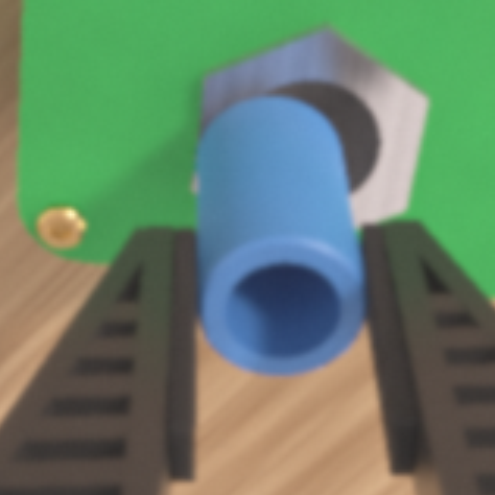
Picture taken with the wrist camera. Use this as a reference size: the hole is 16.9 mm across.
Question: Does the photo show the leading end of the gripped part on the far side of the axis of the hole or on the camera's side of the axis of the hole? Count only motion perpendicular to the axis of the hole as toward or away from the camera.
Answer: far side
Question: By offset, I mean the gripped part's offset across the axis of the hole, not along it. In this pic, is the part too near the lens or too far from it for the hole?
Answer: Too far
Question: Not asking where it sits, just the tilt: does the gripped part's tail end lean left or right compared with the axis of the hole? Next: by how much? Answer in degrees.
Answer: 1 degree right
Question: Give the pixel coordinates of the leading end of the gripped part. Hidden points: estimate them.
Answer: (269, 162)
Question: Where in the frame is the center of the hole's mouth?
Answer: (308, 146)
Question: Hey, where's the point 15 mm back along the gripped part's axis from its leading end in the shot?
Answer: (275, 231)
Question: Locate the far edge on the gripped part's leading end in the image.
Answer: (275, 223)
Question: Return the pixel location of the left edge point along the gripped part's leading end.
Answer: (197, 169)
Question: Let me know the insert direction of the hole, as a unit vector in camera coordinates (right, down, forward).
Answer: [-0.03, -0.55, 0.83]
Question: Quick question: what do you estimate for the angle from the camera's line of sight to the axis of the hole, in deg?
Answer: 29
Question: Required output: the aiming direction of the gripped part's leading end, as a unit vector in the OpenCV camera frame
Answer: [-0.05, -0.55, 0.83]
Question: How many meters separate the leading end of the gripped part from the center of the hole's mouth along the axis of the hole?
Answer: 0.0016 m
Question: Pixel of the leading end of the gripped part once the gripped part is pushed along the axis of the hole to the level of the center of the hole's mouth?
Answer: (268, 155)
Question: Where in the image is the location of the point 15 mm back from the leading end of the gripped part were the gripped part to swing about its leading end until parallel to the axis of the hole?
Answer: (273, 231)
